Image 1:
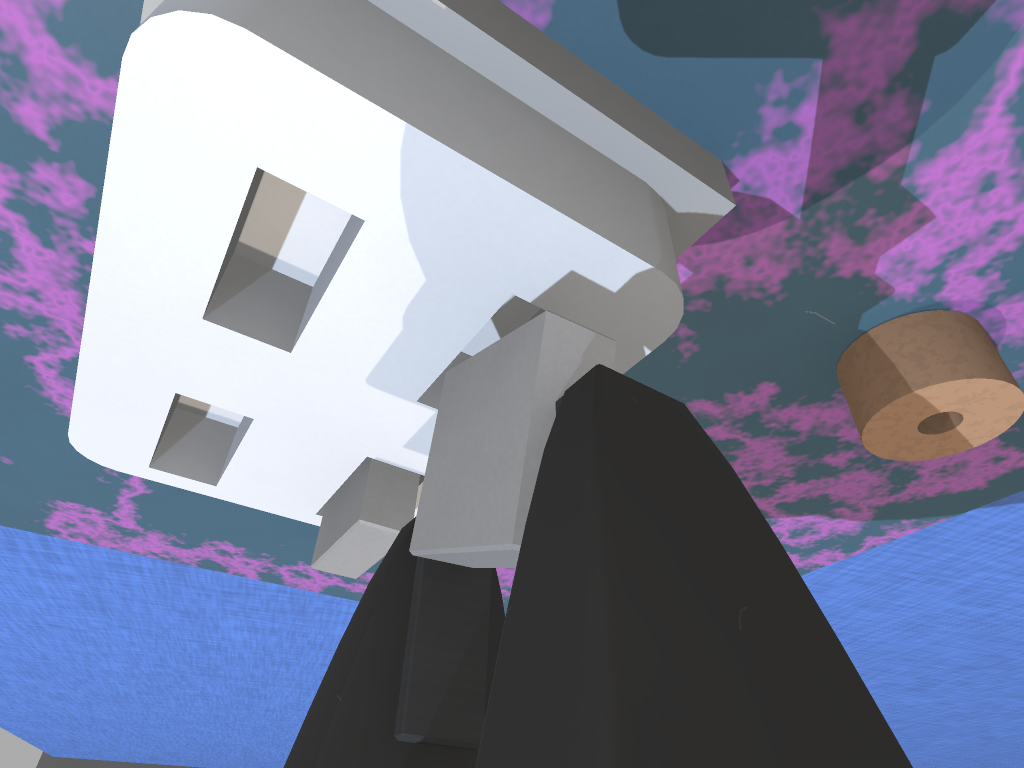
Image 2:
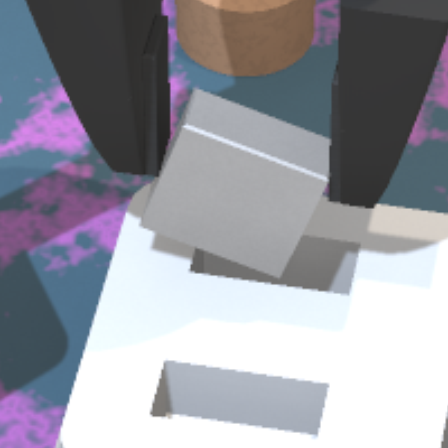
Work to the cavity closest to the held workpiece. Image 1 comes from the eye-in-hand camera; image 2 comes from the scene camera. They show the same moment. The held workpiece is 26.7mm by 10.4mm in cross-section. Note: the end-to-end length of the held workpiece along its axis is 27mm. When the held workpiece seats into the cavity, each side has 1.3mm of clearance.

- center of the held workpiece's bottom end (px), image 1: [522, 355]
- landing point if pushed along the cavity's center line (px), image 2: [214, 257]
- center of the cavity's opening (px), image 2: [275, 257]
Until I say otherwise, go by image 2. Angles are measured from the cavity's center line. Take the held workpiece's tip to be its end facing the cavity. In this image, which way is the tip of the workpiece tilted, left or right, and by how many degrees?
Left, 18 degrees
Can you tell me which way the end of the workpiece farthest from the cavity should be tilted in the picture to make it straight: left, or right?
Left
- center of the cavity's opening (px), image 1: [495, 369]
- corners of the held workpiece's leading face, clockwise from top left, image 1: [450, 369], [547, 309], [610, 338], [504, 389]
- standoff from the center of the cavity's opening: 6 mm
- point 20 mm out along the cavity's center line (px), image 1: [489, 483]
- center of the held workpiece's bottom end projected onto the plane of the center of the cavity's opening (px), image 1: [523, 323]
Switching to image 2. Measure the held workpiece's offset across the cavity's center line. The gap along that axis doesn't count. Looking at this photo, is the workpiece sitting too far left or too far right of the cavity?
It's sitting too far left.
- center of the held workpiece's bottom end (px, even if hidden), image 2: [214, 234]
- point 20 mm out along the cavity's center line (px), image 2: [276, 180]
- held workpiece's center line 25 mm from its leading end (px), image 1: [493, 542]
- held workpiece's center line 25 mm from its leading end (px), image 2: [258, 141]
